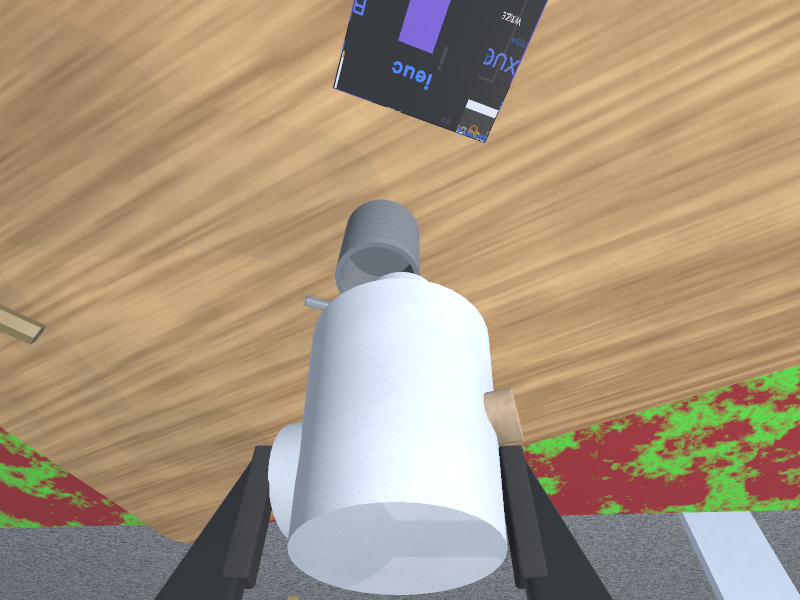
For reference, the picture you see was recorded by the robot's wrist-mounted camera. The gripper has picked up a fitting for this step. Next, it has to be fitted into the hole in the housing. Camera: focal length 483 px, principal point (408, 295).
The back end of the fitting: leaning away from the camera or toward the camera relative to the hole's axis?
Away
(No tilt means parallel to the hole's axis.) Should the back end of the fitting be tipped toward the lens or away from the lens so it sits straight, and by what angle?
Toward the lens, 5°
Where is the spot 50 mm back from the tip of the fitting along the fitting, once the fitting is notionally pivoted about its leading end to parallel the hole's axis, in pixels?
(398, 405)
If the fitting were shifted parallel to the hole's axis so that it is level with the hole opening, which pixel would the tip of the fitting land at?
(402, 282)
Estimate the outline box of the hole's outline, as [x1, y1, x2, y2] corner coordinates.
[340, 247, 414, 309]
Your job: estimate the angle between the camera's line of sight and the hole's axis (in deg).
34 deg
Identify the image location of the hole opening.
(377, 279)
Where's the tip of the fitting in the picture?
(401, 299)
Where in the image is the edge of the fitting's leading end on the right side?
(436, 301)
